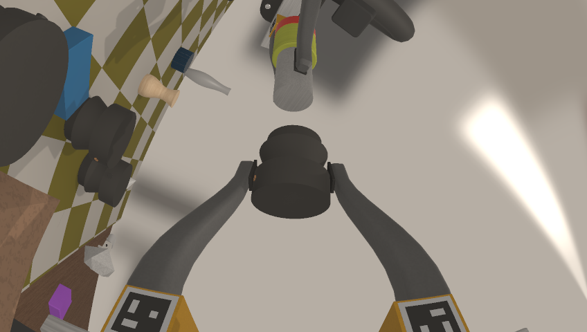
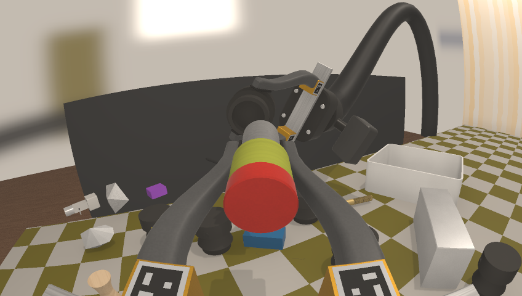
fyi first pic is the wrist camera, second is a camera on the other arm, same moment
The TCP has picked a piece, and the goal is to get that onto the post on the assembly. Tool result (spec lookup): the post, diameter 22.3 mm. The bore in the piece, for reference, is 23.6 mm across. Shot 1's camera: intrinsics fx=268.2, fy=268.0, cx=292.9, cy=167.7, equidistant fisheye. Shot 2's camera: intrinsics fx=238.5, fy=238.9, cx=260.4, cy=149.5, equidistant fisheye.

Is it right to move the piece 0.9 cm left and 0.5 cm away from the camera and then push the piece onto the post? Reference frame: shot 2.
No. That move goes the wrong way. Swing the piece's back end 4.9 deg left and 3.5 deg towards the camera, pivoting on its leading end. Shift the piece 0.9 cm right and 0.5 cm away from the camera. Then guide it straight on.
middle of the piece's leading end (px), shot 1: [294, 143]
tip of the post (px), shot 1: [293, 99]
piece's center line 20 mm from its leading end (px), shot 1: [292, 174]
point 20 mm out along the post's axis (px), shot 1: [292, 127]
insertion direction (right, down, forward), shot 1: [0.02, -0.88, 0.47]
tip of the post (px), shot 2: [260, 136]
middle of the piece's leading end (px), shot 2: [248, 117]
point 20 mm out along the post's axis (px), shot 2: [260, 125]
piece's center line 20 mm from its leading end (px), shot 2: [251, 110]
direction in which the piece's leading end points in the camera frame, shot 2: [-0.08, 0.38, -0.92]
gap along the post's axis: 2.3 cm
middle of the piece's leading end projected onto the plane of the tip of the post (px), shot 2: [246, 128]
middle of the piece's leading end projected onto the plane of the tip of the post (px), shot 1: [295, 111]

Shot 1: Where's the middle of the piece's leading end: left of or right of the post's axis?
right
